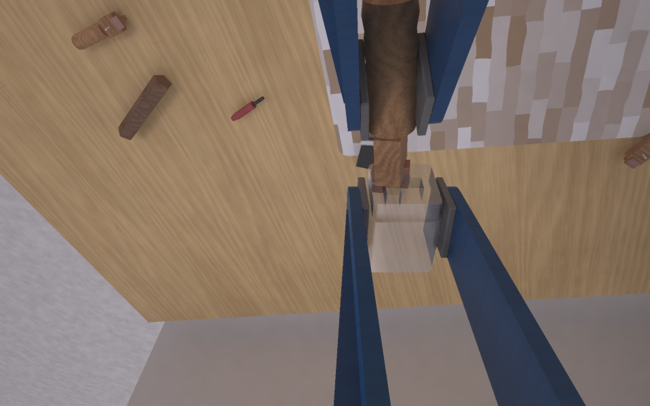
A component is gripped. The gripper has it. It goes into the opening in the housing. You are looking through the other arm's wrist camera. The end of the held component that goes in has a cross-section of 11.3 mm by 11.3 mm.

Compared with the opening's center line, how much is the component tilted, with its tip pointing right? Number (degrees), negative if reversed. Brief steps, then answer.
Tip at x=391, y=183
50 mm back along its center line: x=390, y=32
If it were straight, that would be at x=410, y=30
The difference has a component of 19.9 px left
At about 3.9 px/mm, that's 19.9 / 3.9 = 5.1 mm
Its tail end leans asin(5.1 / 50) = 6° that way, so its tip points right
So: 6

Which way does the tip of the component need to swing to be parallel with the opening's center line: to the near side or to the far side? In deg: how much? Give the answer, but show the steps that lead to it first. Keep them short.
If it were straight, the component would be seen about 53° from end-on
It's seen about 51° from end-on
Its tail end leans 53 - 51 = 2° to the near side, so its tip points to the far side
So: 2° to the near side

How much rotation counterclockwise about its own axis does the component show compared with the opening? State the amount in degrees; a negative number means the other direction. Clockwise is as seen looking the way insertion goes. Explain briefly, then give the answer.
Across its tip, its midline runs from x=375, y=182 to x=408, y=184
Matched to the opening, that would run from x=375, y=184 to x=408, y=182
So it's rolled about 15° clockwise
So: -15

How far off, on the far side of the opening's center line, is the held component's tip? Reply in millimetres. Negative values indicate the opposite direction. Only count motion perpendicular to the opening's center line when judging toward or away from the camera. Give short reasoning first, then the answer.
Tip at x=391, y=183, opening at x=403, y=182
Gap along the axis ≈ 0.9 mm
Pushed straight in, it lands at x=391, y=185
Its miss has a component of 4.1 px to the near side
Scale that way ≈ 1.81 px/mm
Offset = 4.1 / 1.81 = 2.3 mm
So: -2.3
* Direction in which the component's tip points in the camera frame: [0.11, 0.75, 0.65]
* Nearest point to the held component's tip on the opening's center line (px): x=404, y=180
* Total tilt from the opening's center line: 6°
